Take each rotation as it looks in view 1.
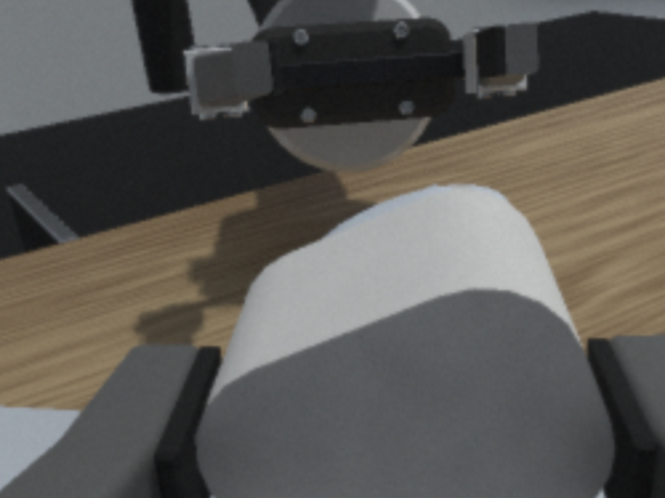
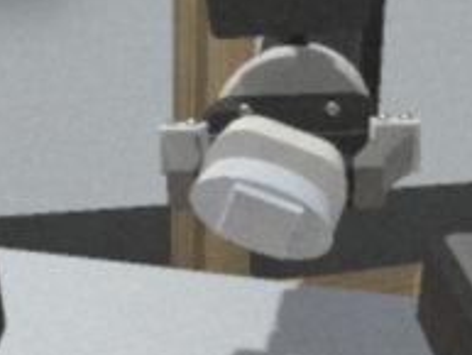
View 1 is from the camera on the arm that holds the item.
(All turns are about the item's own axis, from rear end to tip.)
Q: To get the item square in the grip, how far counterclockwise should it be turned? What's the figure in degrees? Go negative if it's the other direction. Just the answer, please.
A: -22

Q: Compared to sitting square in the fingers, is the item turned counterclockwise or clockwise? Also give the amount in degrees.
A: counterclockwise, 22°
